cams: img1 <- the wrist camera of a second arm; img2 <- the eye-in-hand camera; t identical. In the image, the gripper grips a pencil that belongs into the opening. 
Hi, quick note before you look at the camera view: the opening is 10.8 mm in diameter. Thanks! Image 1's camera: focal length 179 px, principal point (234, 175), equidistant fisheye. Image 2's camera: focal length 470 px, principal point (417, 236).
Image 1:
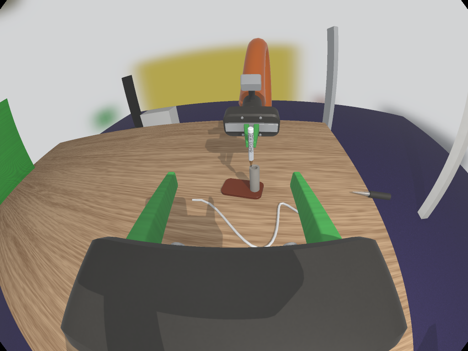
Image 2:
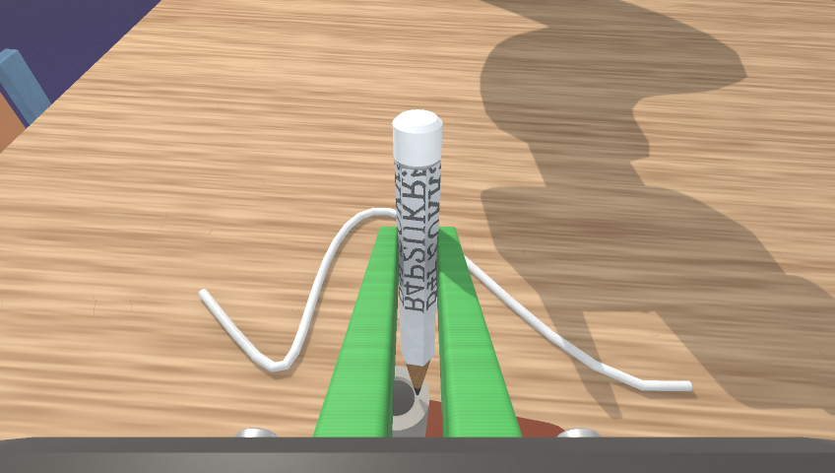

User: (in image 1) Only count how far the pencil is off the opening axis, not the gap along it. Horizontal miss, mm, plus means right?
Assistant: -6.1 mm

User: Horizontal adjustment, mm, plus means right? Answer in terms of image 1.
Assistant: 6.1 mm

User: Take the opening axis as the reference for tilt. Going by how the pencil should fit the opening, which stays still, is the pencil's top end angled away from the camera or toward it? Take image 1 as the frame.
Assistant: The top end is angled 10 degrees toward the camera.

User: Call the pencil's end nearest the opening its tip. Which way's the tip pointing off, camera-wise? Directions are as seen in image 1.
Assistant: Away from the camera.
